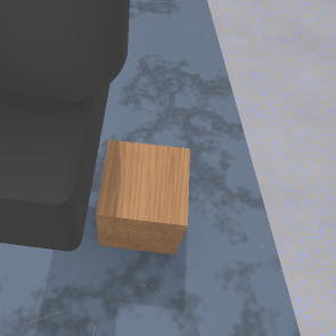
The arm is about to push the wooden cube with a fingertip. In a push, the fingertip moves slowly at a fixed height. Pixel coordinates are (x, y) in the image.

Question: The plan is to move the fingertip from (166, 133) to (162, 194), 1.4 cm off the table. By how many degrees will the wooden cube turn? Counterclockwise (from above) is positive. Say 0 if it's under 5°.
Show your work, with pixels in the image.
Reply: In the image, it goes mostly down.
The center of mass is at (142, 198). Projected to the push's height, it's at (141, 207).
The push's line passes right of the center of mass.
Pushing down, right of the center of mass, turns it clockwise.
Answer: -20
